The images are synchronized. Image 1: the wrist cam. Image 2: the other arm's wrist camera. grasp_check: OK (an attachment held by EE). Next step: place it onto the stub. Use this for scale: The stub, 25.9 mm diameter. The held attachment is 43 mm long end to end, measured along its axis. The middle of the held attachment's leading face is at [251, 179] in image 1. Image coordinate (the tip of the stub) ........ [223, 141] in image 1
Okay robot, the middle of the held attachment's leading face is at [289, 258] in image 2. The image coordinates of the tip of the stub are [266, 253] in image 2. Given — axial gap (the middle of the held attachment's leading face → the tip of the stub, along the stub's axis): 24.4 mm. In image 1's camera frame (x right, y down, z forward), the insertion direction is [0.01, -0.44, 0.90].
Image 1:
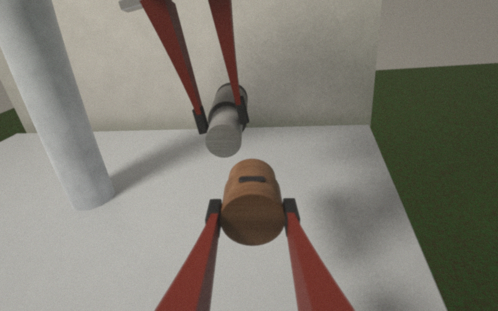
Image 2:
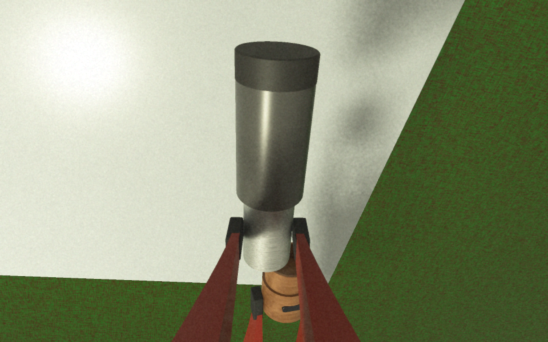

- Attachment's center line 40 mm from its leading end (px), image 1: [252, 217]
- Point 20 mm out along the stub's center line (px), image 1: [220, 154]
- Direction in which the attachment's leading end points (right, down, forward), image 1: [0.01, -0.44, 0.90]
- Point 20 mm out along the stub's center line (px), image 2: [265, 278]
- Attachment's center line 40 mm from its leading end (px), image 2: [285, 298]
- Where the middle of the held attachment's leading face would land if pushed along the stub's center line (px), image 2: [292, 230]
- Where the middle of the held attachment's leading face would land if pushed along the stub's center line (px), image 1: [251, 161]

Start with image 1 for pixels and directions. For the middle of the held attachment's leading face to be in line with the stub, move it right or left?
Left

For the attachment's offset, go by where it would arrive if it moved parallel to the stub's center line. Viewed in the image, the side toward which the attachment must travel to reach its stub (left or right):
Left

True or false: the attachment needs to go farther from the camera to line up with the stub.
False
